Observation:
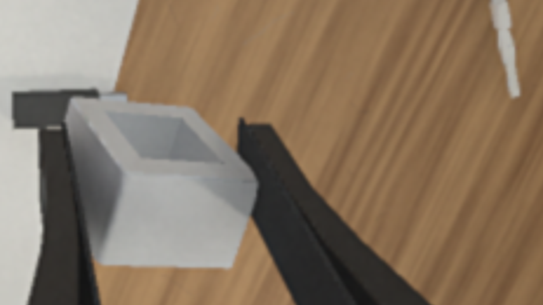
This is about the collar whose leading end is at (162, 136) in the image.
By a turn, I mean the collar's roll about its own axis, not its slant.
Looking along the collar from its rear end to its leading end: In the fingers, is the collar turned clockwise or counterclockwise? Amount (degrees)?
clockwise, 15°

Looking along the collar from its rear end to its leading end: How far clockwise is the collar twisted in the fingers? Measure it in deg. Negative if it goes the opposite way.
15
